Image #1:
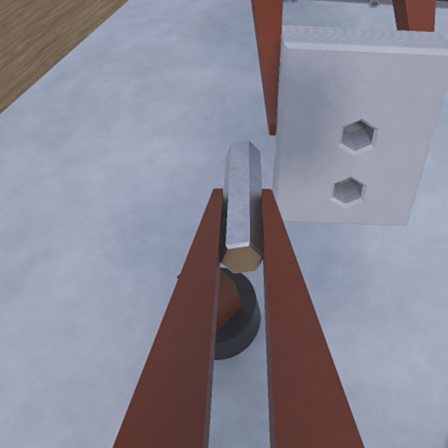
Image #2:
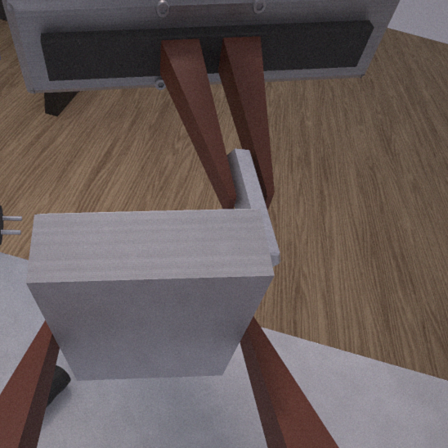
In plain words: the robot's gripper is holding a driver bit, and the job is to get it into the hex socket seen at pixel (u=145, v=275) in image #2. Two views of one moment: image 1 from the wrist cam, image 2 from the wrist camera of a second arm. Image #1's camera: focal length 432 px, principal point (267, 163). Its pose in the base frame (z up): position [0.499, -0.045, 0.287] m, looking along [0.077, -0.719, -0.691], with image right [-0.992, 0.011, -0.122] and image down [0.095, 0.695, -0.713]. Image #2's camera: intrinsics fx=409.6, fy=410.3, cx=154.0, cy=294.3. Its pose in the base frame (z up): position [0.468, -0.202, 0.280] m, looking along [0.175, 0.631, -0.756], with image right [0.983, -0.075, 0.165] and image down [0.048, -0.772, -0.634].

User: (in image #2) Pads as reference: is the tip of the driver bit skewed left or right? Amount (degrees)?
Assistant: 0°
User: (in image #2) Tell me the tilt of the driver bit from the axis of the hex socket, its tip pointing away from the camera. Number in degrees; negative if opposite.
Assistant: 0
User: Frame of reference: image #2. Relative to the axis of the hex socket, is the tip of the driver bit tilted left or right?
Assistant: Right
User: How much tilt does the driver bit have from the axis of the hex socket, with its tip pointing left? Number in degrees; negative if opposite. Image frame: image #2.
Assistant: -3
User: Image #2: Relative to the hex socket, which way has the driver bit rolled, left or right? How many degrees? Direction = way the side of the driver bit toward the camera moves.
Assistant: Left, 19°
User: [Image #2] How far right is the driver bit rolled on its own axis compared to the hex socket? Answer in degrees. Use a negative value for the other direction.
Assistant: -19
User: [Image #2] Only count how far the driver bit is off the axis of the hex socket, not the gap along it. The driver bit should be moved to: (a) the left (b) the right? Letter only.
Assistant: a
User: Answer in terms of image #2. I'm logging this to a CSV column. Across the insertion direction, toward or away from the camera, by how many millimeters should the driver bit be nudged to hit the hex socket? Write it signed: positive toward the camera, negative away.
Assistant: 9.3
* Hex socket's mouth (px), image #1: (358, 137)
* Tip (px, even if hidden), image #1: (243, 153)
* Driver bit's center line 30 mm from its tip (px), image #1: (242, 229)
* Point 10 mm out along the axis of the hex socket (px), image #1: (364, 157)
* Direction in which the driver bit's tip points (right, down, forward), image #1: [-0.04, -0.56, 0.83]
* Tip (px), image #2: (265, 263)
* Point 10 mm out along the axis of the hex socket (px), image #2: (144, 242)
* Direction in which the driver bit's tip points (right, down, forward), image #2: [0.09, 0.87, -0.49]
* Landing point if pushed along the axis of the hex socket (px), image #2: (268, 279)
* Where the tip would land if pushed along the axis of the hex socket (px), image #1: (244, 143)
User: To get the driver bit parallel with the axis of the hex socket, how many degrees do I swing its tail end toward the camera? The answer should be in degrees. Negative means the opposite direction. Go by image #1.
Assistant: +1
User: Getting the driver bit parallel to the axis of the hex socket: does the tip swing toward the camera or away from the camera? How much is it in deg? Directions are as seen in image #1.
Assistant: Away, 1°
